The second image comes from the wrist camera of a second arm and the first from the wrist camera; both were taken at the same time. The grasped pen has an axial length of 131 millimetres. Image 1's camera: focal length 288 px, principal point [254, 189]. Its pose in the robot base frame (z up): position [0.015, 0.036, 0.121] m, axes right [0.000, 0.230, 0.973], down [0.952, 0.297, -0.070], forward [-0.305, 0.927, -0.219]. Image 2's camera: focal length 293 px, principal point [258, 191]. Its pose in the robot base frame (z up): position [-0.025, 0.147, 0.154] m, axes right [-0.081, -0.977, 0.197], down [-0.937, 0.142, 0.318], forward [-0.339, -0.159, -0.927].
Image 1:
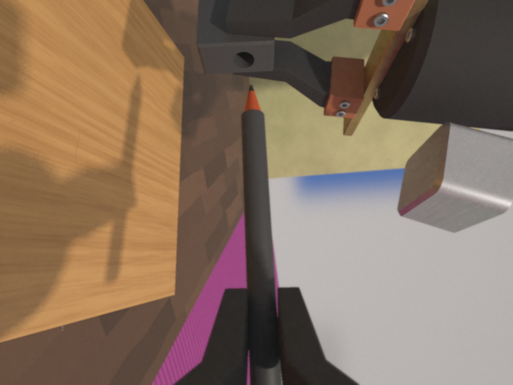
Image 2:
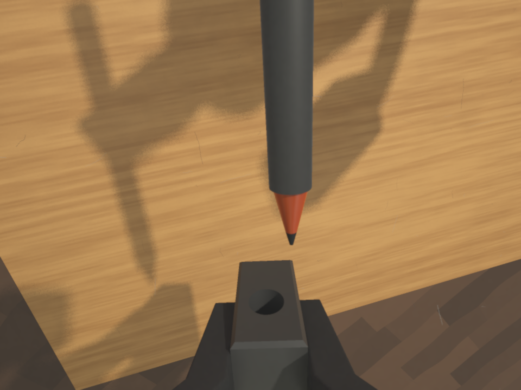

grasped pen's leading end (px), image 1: [251, 85]
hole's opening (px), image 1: [243, 60]
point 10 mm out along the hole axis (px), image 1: [244, 78]
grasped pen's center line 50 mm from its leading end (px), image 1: [257, 204]
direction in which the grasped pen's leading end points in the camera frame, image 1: [-0.04, -0.94, 0.33]
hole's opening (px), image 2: [266, 301]
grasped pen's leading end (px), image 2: [291, 244]
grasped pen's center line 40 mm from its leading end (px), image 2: [287, 55]
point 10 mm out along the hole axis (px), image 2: [264, 270]
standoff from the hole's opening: 19.4 mm
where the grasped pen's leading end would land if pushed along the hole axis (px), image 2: [291, 309]
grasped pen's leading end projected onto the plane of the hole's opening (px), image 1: [249, 48]
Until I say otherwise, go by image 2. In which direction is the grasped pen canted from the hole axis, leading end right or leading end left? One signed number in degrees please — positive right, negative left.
1
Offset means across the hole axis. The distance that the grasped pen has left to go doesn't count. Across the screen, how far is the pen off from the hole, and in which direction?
6.6 mm to the right
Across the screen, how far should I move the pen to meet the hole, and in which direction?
6.6 mm to the left
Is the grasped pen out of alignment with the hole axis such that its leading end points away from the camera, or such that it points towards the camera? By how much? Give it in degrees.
away, 1°
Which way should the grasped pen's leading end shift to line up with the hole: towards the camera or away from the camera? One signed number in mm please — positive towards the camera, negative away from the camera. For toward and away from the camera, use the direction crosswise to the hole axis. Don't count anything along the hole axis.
-2.8
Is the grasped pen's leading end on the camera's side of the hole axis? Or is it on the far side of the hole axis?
camera's side
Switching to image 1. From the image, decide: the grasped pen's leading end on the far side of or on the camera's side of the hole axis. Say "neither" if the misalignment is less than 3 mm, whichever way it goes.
camera's side
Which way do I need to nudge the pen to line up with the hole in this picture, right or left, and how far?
Left, 2.9 mm
